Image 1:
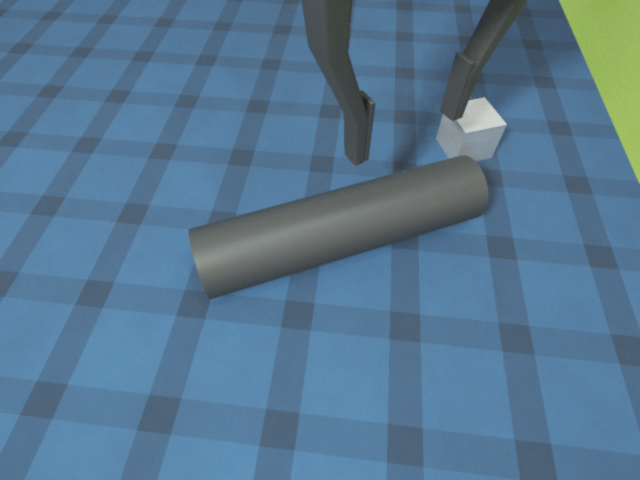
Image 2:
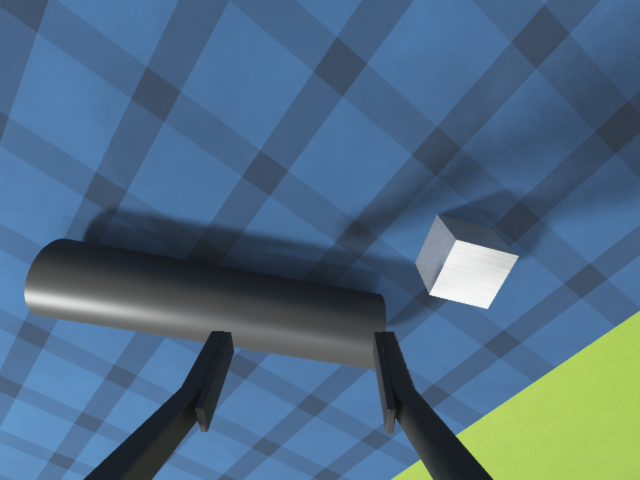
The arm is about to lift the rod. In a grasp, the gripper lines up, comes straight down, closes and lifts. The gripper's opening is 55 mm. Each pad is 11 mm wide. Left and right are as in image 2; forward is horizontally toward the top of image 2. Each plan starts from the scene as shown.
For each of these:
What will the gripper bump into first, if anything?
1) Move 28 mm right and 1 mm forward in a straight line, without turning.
Nothing
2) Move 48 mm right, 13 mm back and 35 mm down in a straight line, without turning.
The rod
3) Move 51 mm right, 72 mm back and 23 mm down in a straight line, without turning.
Nothing
